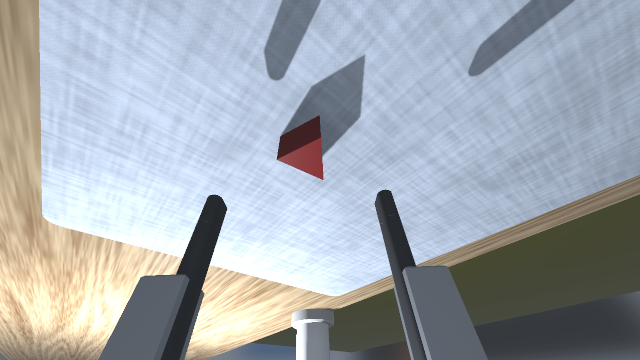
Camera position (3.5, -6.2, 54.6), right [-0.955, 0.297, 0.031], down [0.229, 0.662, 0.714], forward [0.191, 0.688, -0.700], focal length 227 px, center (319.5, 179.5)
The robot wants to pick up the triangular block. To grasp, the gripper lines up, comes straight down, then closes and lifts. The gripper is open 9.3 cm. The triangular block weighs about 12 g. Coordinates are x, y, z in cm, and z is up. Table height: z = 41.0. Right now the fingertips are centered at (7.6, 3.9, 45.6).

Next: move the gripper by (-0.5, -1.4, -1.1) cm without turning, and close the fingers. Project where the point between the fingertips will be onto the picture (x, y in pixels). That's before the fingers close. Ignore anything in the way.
(301, 170)

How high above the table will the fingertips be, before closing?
3.5 cm

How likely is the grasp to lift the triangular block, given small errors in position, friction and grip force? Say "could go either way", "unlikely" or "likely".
unlikely
